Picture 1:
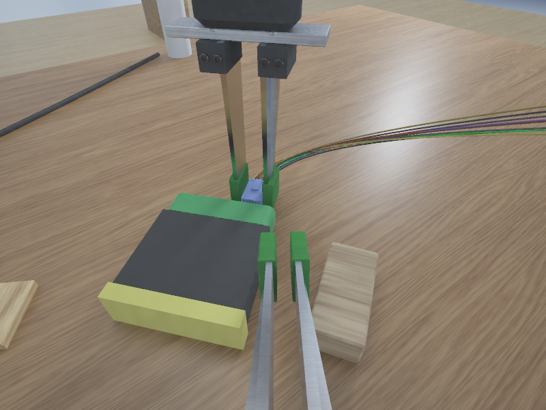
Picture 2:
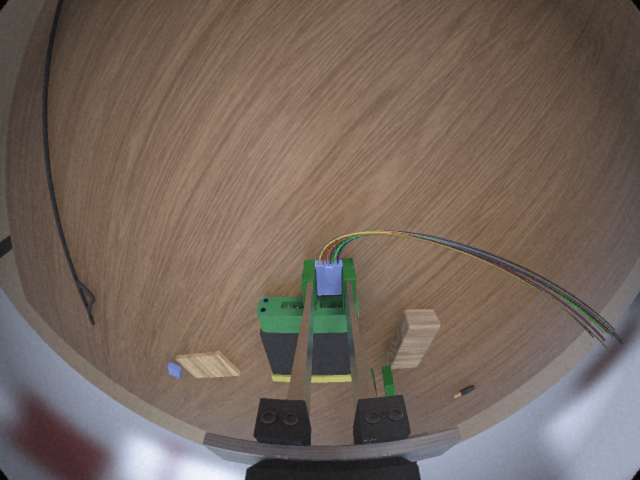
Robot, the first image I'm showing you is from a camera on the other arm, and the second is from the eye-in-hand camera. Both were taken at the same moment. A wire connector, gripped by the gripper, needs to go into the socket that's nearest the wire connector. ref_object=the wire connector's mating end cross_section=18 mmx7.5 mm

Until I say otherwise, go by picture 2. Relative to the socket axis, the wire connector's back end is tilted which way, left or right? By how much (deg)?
0°
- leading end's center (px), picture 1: (251, 203)
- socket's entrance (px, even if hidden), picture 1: (248, 214)
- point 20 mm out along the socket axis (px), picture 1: (255, 197)
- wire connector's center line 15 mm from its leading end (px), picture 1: (256, 191)
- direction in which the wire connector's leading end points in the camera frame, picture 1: [-0.22, 0.67, -0.71]
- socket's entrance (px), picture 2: (331, 304)
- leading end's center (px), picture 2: (329, 292)
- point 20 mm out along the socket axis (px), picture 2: (331, 284)
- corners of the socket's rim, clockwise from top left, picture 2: (319, 301), (343, 300), (343, 307), (319, 308)
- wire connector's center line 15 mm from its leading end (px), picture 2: (328, 275)
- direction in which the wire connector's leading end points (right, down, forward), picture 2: [0.04, 0.89, 0.46]
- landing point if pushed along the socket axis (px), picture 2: (329, 304)
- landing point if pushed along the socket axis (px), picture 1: (247, 213)
